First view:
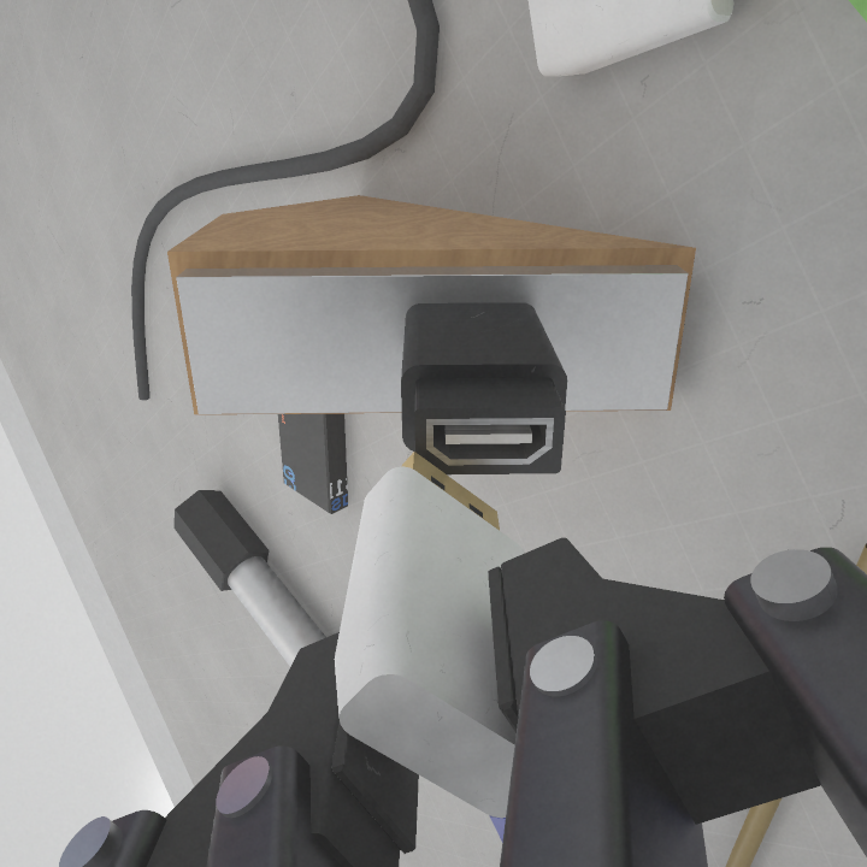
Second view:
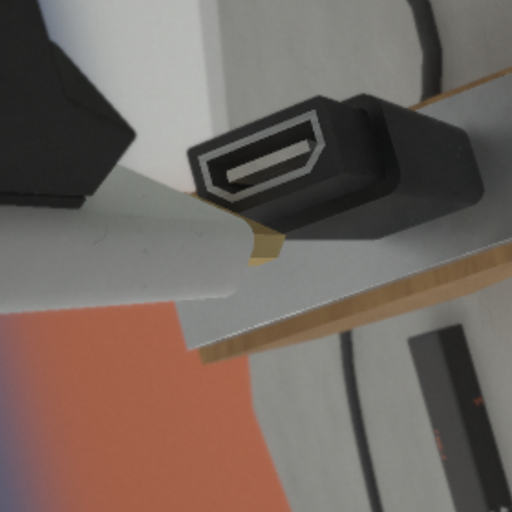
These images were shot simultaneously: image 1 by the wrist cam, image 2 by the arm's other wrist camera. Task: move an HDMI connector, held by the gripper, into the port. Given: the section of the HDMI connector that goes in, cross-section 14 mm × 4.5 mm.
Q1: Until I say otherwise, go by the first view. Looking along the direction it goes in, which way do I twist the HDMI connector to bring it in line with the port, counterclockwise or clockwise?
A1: Twist it 39° counterclockwise.
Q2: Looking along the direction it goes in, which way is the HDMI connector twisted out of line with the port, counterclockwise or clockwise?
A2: It's twisted 39° clockwise out of line.
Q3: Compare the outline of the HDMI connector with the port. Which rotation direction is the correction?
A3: Counterclockwise
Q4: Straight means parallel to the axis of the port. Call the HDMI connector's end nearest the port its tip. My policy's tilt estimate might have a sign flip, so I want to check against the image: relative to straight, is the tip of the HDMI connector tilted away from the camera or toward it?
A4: The tip is tilted away from the camera.
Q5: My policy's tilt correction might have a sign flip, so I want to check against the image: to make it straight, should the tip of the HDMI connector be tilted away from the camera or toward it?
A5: The tip should be tilted toward the camera.
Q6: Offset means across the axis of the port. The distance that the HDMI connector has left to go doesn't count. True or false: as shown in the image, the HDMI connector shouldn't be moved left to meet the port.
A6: True
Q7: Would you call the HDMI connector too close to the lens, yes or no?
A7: No
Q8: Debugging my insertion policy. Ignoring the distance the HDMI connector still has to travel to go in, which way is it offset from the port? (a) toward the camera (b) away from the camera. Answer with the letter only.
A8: b
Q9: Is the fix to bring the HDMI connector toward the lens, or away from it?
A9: Toward the lens, 6.2 mm.
